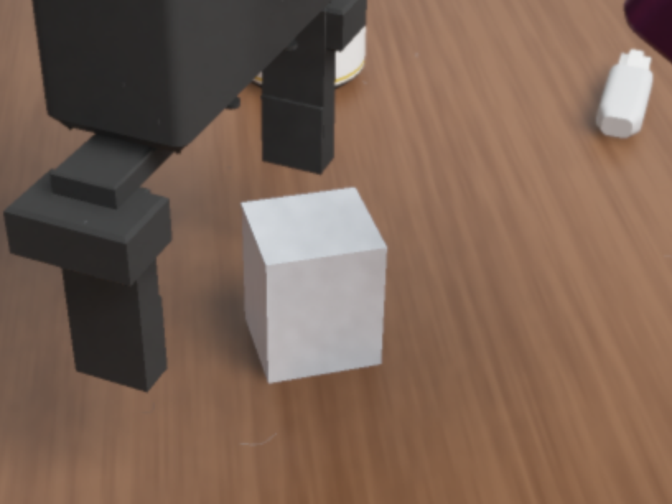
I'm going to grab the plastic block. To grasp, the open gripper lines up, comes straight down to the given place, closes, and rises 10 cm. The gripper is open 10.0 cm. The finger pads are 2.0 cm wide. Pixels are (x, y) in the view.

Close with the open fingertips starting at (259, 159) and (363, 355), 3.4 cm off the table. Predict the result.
It's held firmly, and lifts cleanly.
